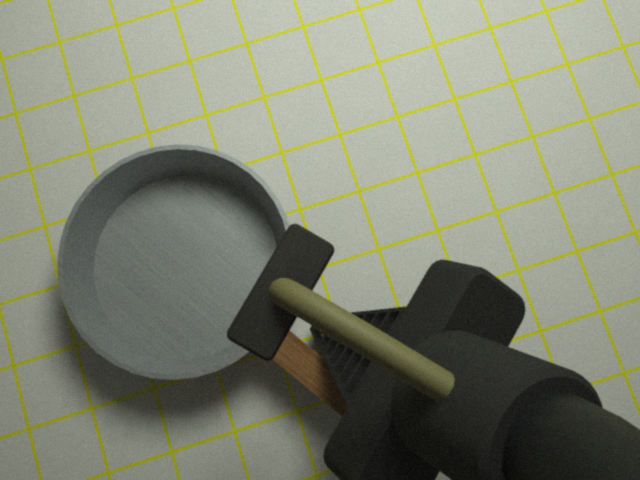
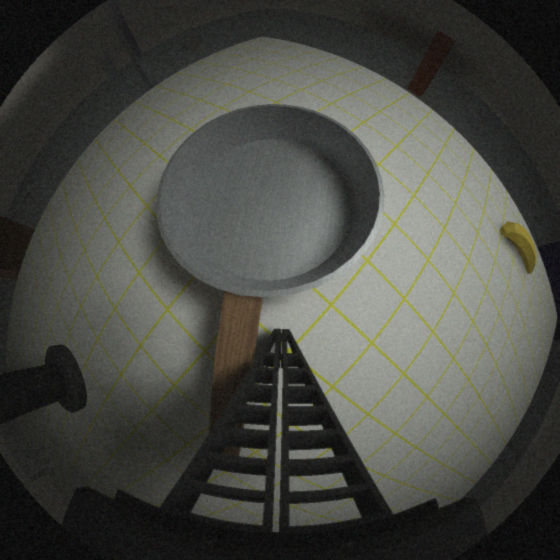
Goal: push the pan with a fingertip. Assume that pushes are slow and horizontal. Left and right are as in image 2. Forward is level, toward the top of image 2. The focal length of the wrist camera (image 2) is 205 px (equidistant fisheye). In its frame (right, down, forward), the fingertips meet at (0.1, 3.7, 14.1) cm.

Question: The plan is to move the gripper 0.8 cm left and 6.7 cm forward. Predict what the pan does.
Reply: It slides along with almost no turn.

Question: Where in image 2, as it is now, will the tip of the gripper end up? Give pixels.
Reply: (270, 239)

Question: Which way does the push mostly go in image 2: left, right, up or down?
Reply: up

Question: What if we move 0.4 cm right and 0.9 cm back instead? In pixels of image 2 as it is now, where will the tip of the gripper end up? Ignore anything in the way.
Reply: (287, 343)

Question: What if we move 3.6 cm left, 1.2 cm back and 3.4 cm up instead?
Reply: (217, 359)

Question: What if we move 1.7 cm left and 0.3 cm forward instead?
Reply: (258, 327)
